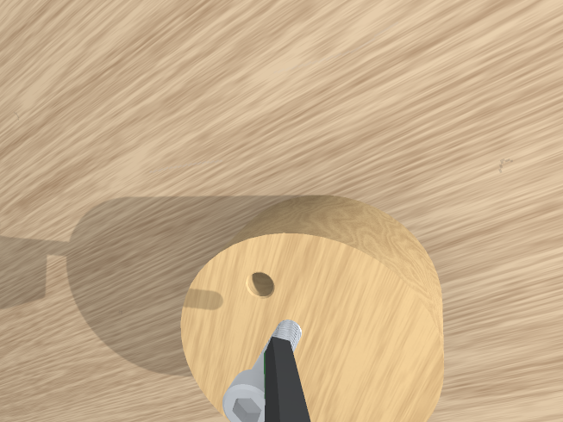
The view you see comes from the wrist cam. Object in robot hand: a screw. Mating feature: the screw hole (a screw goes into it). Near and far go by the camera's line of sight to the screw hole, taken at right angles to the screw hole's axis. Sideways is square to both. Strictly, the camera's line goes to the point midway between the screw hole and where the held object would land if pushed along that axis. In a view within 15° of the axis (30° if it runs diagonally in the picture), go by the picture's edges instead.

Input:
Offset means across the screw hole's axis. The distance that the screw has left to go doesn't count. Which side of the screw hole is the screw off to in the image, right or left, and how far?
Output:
Right, 16 mm
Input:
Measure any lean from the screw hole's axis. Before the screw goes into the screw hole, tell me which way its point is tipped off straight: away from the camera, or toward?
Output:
Away
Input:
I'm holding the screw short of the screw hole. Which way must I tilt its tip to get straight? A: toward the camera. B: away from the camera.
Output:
A
